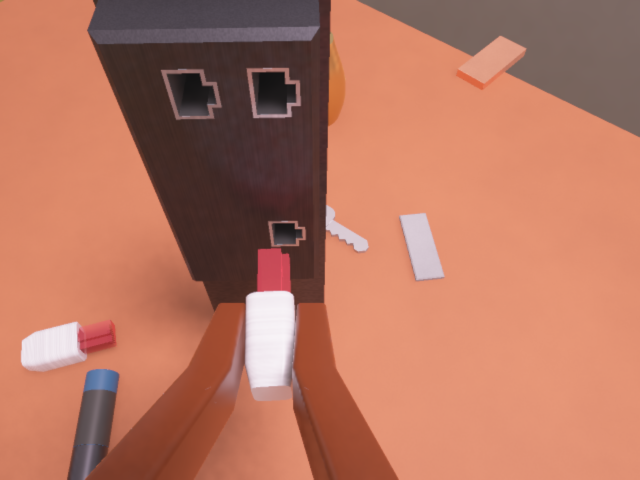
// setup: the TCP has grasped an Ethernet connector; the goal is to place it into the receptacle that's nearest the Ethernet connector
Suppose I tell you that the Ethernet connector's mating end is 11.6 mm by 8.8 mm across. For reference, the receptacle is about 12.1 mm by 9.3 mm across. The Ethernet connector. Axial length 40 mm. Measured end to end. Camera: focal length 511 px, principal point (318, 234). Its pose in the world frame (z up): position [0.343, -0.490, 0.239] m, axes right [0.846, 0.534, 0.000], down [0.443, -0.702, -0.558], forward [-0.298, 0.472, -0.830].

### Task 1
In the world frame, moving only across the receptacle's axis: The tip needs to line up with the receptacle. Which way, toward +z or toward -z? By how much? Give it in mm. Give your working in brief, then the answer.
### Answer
Move to the right ≈ 3.9 mm, along [0.83, 0.56, -0.08]
Move away from the viewer ≈ 0.9 mm, along [-0.06, -0.04, -1.00]
z: 3.9 × -0.08 + 0.9 × -1.0 = -1.2 mm
Answer: -z, 1.2 mm
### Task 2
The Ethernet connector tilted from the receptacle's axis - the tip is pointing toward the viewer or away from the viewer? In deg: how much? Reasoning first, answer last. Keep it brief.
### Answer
If it were straight, the Ethernet connector would be seen about 59° from end-on
It's seen about 60° from end-on
Its tail end leans 60 - 59 = 1° away from the viewer, so its tip points toward the viewer
Answer: Toward, 1 degree
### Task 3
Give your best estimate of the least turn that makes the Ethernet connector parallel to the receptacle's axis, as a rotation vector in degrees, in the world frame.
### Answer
[-1, -1, -2]
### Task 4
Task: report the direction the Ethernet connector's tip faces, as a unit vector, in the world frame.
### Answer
[-0.58, 0.81, 0.03]
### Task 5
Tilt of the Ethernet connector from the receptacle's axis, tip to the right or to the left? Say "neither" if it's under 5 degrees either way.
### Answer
neither
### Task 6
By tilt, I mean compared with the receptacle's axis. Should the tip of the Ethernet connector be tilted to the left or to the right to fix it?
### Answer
The tip should be tilted to the right.
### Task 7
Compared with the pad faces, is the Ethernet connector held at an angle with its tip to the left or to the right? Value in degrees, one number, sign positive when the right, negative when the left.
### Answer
-3
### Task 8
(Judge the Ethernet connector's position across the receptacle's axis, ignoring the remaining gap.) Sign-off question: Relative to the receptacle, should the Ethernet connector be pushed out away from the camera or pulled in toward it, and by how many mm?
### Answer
Out away from the camera, 0.9 mm
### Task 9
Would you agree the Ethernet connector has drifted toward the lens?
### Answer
Yes
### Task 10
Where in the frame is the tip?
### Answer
(270, 258)
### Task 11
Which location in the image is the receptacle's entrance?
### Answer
(284, 234)
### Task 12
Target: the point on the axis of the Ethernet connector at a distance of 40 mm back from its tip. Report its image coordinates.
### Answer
(272, 393)
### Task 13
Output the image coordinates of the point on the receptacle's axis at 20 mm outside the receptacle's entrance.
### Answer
(283, 291)
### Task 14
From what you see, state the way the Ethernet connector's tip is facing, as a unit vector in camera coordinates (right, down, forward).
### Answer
[-0.06, -0.84, 0.54]
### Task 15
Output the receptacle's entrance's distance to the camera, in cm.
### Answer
16.0 cm
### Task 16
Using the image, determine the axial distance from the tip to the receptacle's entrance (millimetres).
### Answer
9.4 mm
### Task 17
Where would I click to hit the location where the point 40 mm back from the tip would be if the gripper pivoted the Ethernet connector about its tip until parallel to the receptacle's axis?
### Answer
(267, 392)
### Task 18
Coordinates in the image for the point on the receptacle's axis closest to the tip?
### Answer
(283, 260)
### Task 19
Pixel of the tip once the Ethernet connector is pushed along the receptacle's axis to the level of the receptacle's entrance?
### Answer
(271, 232)
